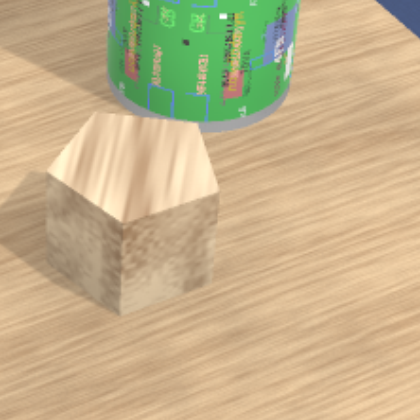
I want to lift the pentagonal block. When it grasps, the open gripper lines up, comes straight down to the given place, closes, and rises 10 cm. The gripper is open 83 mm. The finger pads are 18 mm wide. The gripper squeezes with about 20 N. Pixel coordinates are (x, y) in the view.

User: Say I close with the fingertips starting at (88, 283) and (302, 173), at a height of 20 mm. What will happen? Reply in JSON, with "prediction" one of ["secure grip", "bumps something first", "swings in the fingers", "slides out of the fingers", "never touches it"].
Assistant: {"prediction": "secure grip"}
